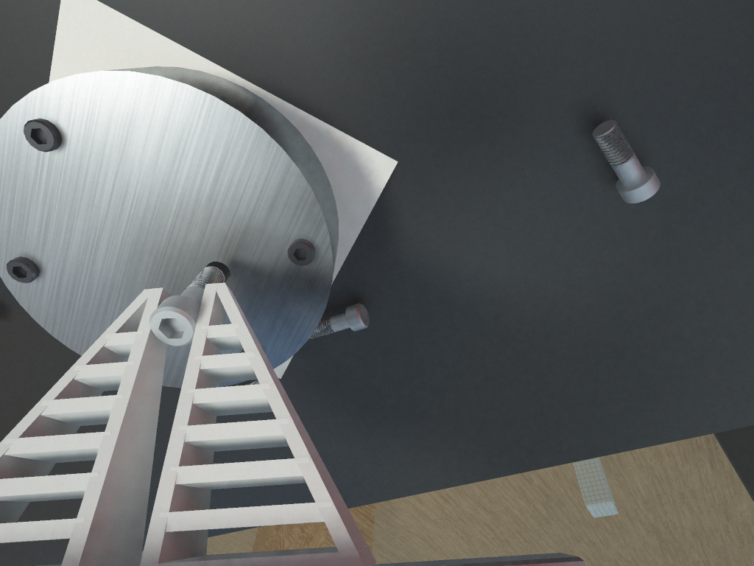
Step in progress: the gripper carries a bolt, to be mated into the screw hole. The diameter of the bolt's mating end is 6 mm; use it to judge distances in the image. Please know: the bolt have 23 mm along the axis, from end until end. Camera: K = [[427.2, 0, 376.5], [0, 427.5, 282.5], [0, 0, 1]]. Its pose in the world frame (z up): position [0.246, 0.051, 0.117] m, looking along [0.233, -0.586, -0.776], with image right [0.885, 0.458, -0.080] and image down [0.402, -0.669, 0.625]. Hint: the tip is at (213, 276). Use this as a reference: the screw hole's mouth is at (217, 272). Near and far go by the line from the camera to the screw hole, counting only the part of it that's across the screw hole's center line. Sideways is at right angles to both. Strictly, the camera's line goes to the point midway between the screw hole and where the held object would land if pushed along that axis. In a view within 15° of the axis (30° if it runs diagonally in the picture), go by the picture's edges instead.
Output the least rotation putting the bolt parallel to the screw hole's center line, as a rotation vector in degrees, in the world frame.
[1, 2, 0]
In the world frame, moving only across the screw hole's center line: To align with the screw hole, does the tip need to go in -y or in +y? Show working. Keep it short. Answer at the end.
Move right ≈ 0.4 mm, along [0.98, -0.18, 0.04]
Move away from the camera ≈ 2.5 mm, along [-0.19, -0.96, 0.19]
y: 0.4 × -0.18 + 2.5 × -0.96 = -2.5 mm
Final answer: -y
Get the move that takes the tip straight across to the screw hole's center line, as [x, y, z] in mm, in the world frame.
[-0.1, -2.5, 0.5]
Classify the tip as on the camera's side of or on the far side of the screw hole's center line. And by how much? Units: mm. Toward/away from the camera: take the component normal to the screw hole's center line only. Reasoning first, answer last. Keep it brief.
Tip at (213, 276), screw hole at (217, 272)
Gap along the axis ≈ 6.4 mm
Pushed straight in, it lands at (221, 265)
Its miss has a component of 8.3 px towards the camera
Scale that way ≈ 3.31 px/mm
Offset = 8.3 / 3.31 = 2.5 mm
Final answer: 2.5 mm to the camera's side
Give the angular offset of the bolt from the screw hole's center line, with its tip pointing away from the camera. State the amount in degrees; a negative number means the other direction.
1
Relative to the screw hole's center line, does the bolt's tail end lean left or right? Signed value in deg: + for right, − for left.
-2
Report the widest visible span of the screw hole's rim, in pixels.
26
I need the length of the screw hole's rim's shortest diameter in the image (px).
21
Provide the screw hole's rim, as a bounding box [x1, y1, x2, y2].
[205, 261, 230, 283]
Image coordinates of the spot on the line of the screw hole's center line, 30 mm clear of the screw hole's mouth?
(170, 342)
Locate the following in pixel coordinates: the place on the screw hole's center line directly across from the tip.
(209, 284)
